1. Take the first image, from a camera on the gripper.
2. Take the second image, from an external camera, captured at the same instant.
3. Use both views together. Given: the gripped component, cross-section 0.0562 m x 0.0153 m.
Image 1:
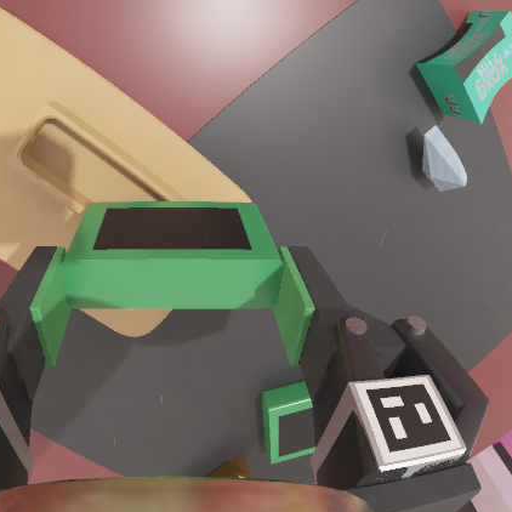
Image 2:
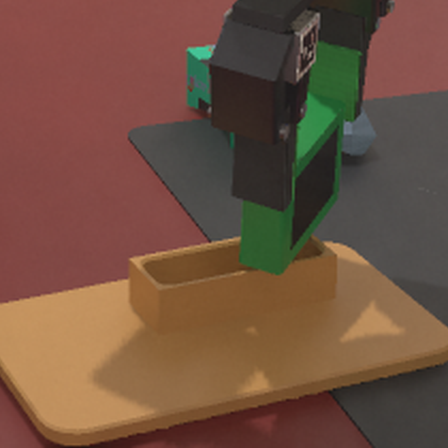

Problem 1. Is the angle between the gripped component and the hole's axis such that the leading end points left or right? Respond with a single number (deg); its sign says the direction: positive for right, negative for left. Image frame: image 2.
-3
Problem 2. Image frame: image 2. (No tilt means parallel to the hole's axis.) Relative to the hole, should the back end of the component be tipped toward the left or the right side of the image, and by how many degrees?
Toward the left side, 3 degrees
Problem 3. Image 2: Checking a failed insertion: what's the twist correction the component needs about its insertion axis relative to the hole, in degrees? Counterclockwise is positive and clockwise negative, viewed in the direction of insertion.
-41°
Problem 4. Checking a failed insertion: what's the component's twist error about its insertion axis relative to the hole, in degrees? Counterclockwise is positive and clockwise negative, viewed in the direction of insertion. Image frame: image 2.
41°
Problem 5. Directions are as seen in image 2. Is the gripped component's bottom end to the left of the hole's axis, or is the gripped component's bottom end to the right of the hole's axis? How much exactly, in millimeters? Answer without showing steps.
19 mm right
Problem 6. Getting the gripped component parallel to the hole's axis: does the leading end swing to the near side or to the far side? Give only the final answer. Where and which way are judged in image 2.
Near side
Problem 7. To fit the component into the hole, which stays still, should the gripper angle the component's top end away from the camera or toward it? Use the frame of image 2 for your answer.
Angle the top end 6 degrees away from the camera.
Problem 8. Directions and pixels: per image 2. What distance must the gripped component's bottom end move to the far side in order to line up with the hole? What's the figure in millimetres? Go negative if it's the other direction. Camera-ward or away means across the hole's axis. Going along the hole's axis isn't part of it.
-16
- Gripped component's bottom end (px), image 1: (172, 222)
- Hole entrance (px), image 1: (104, 189)
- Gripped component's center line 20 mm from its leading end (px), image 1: (172, 252)
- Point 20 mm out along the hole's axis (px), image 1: (98, 208)
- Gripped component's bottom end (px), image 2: (290, 228)
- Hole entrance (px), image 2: (233, 256)
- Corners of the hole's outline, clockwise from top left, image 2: (138, 260), (299, 229), (326, 252), (162, 285)
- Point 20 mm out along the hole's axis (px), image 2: (233, 199)
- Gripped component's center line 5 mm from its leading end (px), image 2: (291, 215)
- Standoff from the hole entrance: 3 mm
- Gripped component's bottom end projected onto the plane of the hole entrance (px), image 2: (289, 237)
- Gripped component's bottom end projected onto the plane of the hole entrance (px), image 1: (171, 219)
